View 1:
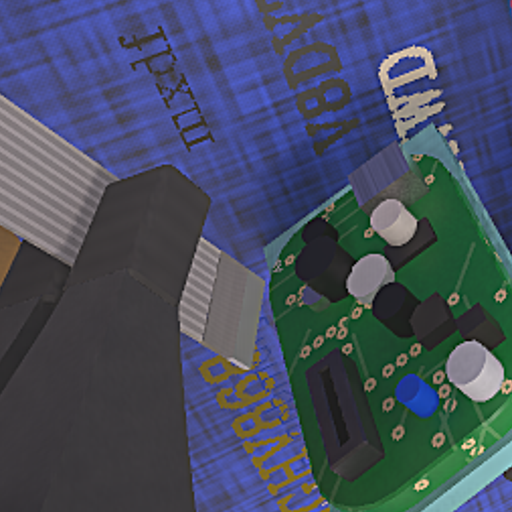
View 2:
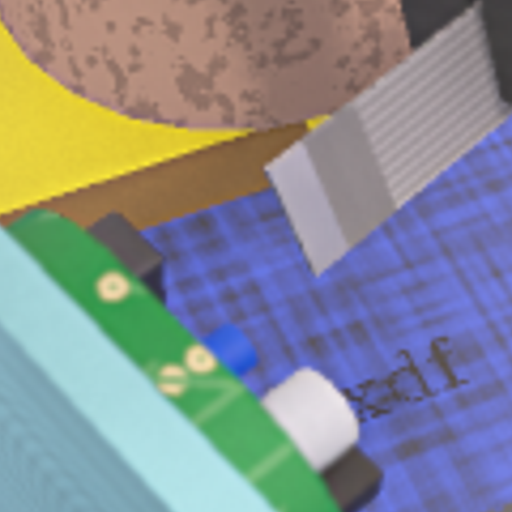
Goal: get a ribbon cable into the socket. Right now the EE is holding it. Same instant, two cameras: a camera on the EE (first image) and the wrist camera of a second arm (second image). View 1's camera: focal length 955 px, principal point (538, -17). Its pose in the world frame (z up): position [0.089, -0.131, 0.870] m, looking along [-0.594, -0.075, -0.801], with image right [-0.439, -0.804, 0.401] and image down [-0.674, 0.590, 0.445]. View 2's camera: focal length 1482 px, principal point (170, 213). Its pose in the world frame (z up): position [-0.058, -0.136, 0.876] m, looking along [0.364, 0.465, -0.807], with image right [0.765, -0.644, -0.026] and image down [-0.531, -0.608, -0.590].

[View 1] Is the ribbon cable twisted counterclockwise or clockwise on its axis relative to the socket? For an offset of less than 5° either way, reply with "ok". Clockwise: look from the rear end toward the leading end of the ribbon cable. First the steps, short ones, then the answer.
Across its leading end, its midline runs from (248, 369) to (262, 281)
Matched to the socket, that would run from (266, 360) to (245, 290)
So it's rolled about 26° clockwise
So: clockwise

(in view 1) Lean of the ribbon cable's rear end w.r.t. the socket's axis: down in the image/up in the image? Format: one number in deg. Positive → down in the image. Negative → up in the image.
3

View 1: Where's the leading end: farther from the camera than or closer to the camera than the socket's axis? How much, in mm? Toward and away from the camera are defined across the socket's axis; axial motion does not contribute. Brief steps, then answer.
View 1: leading end at (255, 324), socket at (332, 404)
View 2: leading end at (290, 224), socket at (145, 294)
Let g be the gap along the axis, d the offset away from view 1's camera, and s the offset downward in view 1
s ≈ -2.3 mm
In view 1 it looks 14.8 mm out along the axis: 0.7 g + 0.71 d + 0.01 s = 14.8
In view 2 it looks 13.8 mm out along the axis: 0.95 g - 0.32 d - 0.01 s = 13.8
Solving: g = 16.2 mm, d = 4.9 mm
So: farther, 4.9 mm

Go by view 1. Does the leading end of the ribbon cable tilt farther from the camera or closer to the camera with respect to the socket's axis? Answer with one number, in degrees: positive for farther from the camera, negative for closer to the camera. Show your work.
If it were straight, the ribbon cable would be seen about 50° from end-on
It's seen about 45° from end-on
Its rear end leans 50 - 45 = 5° closer to the camera, so its leading end points farther from the camera
So: 5

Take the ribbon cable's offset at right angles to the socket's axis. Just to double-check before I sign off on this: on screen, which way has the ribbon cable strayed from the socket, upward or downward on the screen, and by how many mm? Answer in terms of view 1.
Upward, 2.3 mm

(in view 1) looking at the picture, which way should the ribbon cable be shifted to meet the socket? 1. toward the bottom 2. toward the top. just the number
1

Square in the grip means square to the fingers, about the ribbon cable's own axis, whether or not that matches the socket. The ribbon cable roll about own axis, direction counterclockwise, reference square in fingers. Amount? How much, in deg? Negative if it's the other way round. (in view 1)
0
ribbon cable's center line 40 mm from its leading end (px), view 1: (37, 182)
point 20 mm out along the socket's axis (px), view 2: (326, 164)
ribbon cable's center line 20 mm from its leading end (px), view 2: (452, 93)
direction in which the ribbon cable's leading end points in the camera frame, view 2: [-0.76, 0.59, -0.27]
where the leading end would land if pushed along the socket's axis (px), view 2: (146, 328)
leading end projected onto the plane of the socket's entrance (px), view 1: (323, 375)

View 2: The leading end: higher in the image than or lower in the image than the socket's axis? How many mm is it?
lower, 2.3 mm

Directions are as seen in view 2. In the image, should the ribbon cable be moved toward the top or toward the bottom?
Top
